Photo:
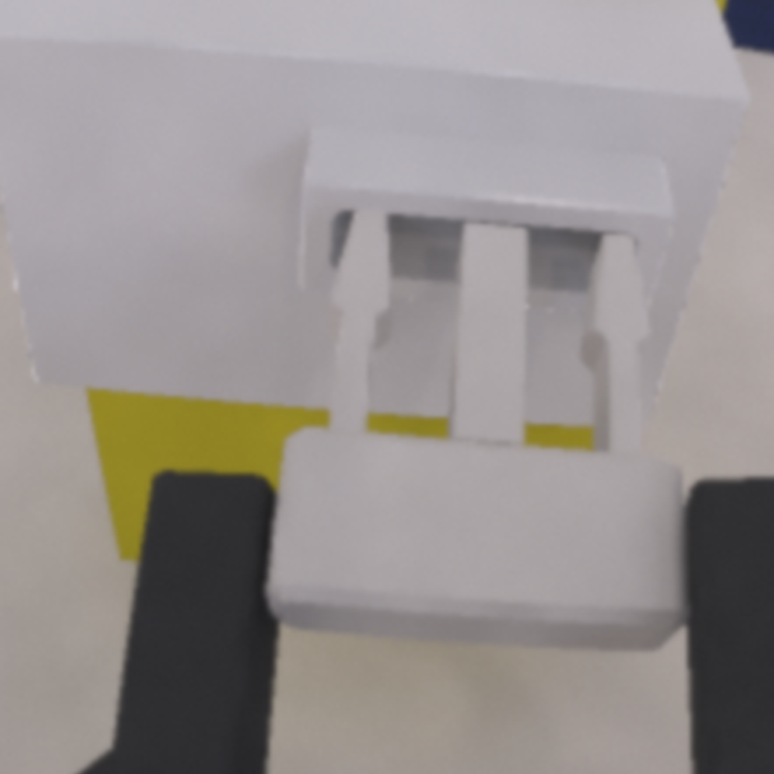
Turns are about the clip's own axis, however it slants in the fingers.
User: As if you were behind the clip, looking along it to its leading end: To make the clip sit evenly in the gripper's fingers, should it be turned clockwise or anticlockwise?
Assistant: anticlockwise
